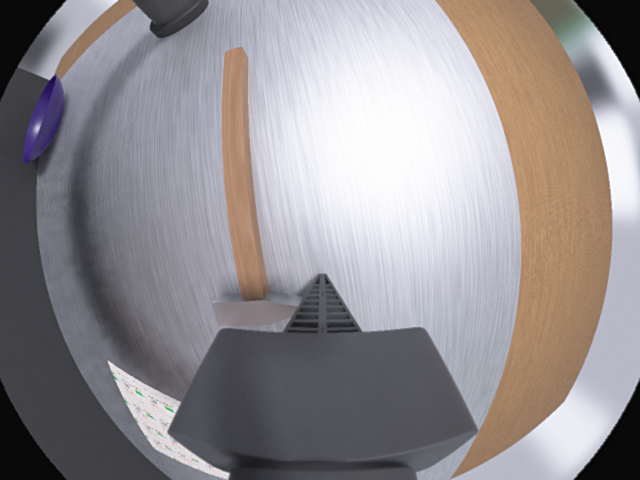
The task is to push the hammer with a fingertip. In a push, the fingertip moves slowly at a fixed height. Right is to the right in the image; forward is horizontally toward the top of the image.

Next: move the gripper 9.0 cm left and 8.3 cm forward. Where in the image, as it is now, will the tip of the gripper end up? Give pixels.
(213, 174)

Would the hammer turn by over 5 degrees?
Yes

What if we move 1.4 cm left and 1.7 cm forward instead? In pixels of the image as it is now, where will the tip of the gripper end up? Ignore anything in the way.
(304, 255)

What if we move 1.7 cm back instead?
(322, 297)
